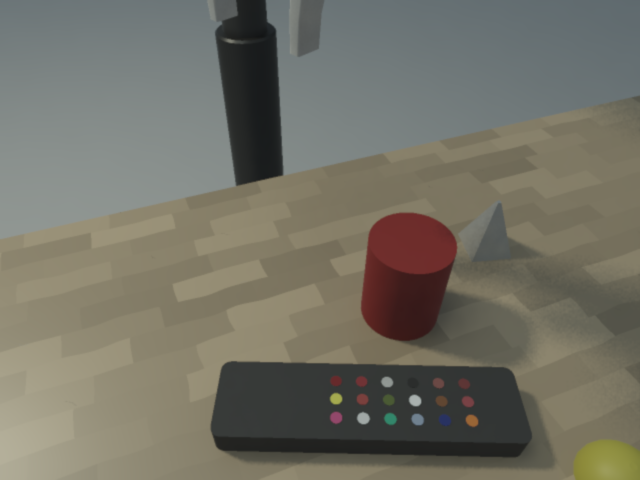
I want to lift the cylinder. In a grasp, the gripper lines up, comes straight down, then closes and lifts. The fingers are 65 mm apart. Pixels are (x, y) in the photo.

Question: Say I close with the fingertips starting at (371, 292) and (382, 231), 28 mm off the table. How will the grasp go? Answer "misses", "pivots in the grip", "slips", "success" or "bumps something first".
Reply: bumps something first
